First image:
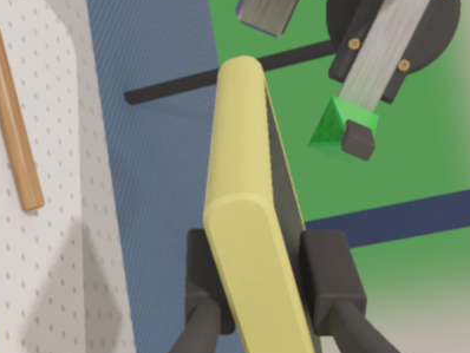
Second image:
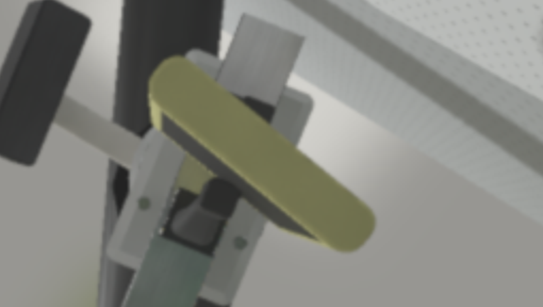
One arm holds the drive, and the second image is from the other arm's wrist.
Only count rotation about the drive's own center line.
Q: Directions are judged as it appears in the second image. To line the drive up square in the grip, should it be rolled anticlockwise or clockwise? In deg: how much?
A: 17° anticlockwise
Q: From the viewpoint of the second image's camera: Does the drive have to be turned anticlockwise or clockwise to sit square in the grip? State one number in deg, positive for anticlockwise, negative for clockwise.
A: 17
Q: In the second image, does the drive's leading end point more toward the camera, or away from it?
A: toward
